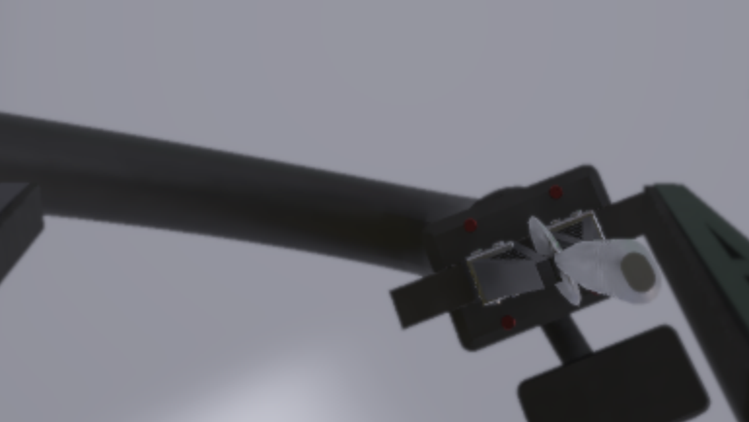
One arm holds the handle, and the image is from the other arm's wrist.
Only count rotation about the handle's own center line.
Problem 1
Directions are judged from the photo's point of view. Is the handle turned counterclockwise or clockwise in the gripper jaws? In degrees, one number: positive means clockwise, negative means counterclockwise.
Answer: -6
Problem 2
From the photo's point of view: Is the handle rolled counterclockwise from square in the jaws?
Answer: yes
